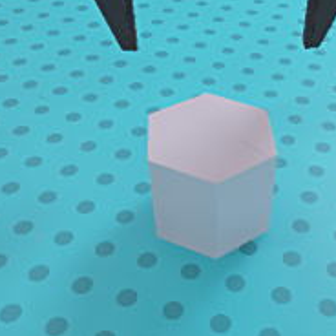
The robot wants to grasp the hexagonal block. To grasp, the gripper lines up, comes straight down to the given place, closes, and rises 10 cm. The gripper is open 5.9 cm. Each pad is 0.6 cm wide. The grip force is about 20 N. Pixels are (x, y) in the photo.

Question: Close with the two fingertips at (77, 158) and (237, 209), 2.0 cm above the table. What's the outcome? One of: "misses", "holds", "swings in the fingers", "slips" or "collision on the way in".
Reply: collision on the way in
